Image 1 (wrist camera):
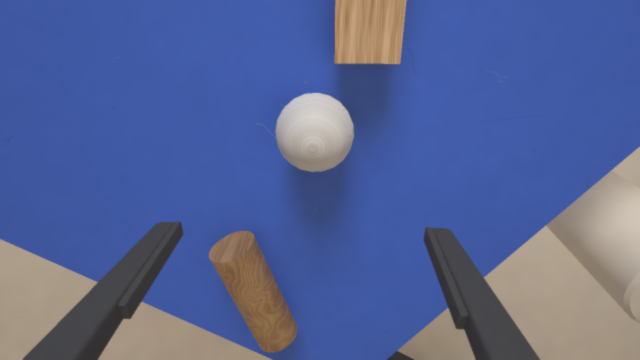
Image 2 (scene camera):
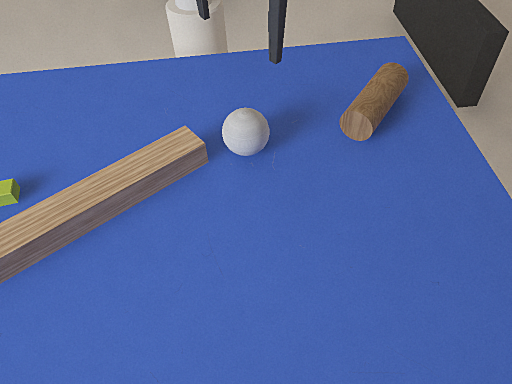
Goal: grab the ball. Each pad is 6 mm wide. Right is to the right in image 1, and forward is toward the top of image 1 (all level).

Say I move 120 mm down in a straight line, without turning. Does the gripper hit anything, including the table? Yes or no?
No
